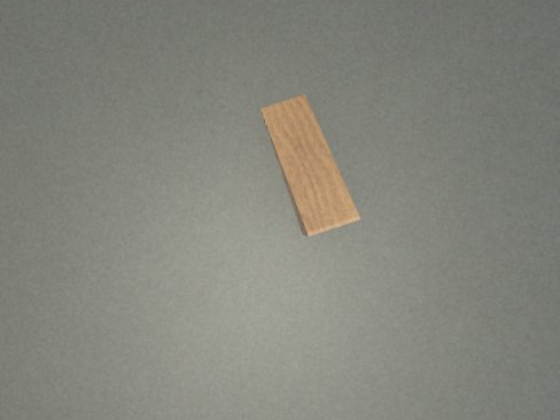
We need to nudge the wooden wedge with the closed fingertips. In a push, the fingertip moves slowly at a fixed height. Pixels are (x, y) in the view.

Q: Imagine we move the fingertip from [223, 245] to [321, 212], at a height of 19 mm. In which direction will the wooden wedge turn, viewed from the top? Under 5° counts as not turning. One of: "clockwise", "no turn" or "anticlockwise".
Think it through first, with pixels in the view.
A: In the view, it goes mostly right.
The center of mass is at [311, 179].
The push's line passes below the center of mass.
Pushing right, below the center of mass, turns it counterclockwise.
Answer: anticlockwise
